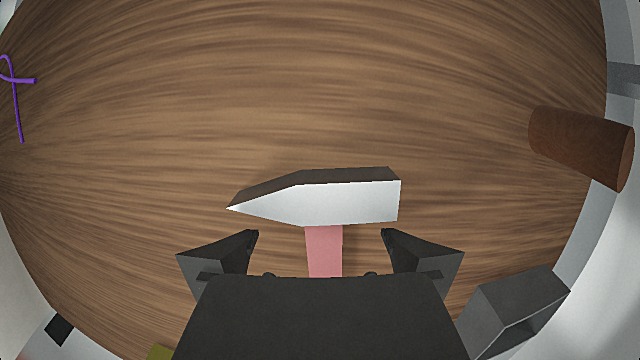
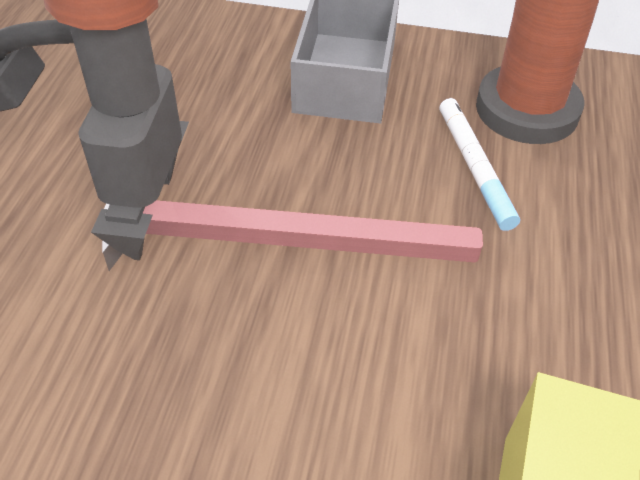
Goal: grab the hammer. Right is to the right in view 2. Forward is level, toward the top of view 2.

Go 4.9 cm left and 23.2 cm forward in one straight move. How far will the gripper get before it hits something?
About 2.4 cm
